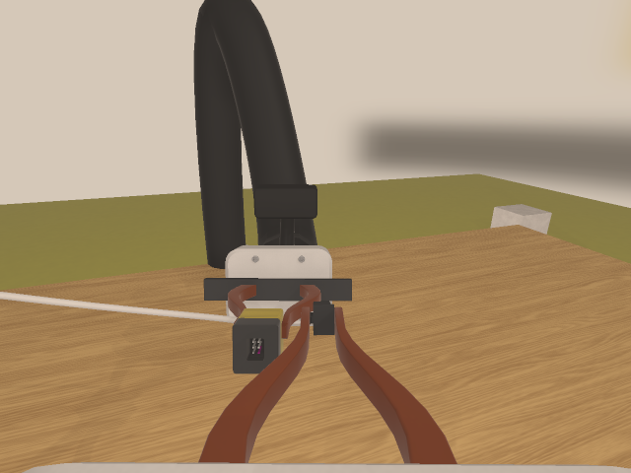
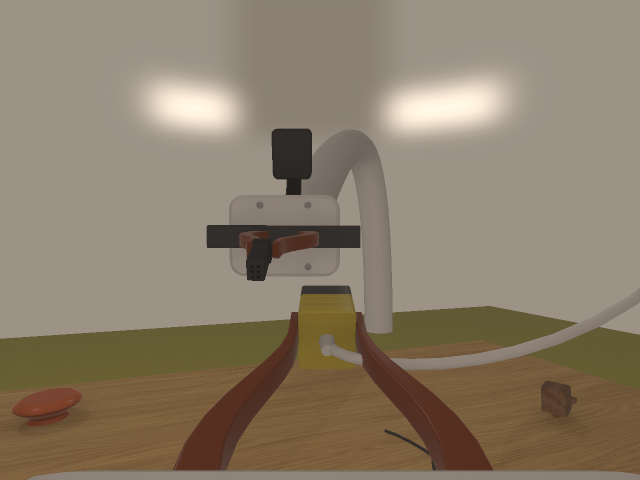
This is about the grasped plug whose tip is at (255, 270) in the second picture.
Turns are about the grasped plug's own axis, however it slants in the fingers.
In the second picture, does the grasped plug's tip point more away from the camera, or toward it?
toward
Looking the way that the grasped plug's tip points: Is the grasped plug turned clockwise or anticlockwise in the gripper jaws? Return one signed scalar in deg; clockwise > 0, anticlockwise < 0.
-1
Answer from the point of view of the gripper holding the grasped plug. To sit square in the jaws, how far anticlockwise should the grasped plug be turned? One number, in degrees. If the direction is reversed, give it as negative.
-1
